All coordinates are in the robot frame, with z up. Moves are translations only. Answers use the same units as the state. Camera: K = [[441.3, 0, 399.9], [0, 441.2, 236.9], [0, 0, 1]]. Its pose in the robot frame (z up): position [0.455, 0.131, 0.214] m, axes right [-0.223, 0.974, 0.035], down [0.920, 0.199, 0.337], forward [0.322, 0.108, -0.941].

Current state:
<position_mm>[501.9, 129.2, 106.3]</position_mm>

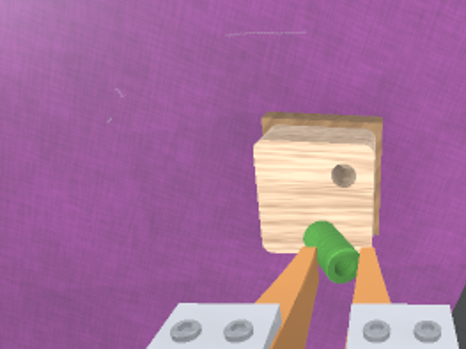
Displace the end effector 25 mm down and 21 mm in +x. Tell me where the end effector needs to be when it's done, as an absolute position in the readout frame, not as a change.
[522.9, 129.2, 81.3]
